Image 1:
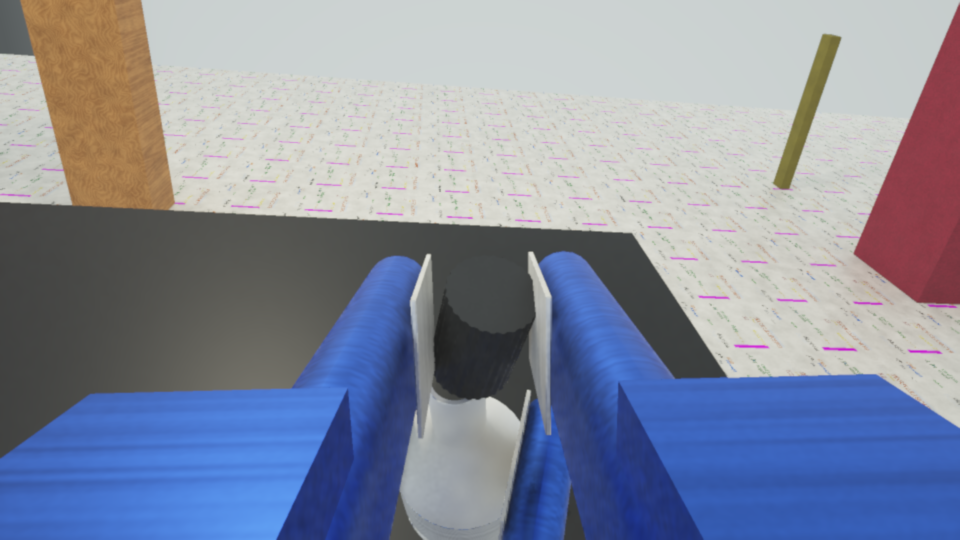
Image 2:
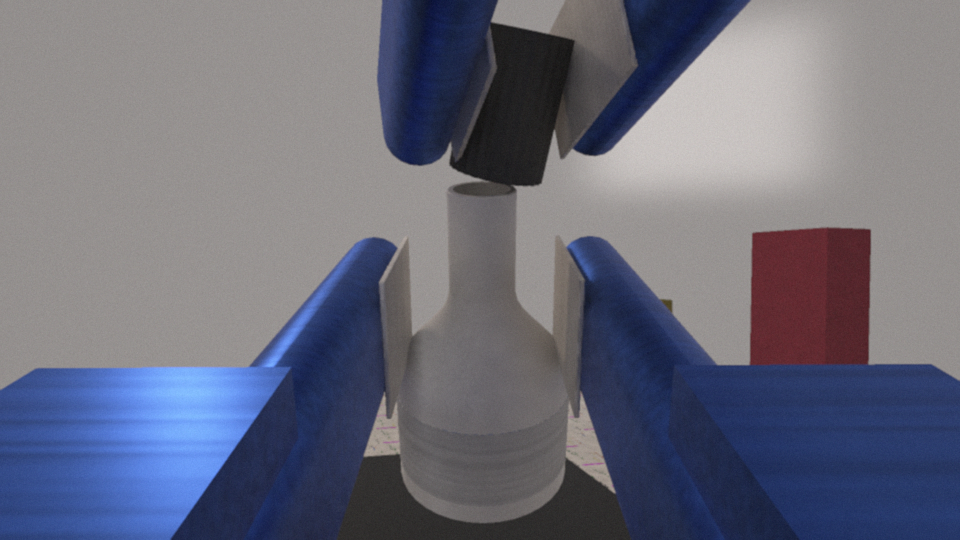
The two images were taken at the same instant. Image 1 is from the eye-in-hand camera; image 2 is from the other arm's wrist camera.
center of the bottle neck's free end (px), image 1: (455, 378)
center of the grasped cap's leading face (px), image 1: (470, 362)
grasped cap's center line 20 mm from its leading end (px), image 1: (488, 307)
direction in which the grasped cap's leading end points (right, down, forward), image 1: [-0.18, 0.62, 0.77]
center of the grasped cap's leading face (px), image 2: (495, 172)
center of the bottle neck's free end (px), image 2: (481, 188)
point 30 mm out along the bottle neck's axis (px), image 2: (480, 6)
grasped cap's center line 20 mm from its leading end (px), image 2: (518, 58)
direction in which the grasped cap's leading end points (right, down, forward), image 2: [-0.19, 0.92, 0.35]
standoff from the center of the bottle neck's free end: 2.3 mm
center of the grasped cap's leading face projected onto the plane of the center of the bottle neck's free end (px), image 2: (495, 184)
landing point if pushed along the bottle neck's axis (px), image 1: (470, 368)

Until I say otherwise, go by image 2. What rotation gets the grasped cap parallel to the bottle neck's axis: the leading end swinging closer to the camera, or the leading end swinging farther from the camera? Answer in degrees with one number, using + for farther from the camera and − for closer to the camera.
0

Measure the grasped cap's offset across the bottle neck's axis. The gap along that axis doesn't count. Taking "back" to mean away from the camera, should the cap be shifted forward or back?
forward

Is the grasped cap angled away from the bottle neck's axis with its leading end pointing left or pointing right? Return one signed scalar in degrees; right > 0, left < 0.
-11

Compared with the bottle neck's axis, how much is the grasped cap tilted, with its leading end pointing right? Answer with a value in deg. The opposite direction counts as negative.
-11
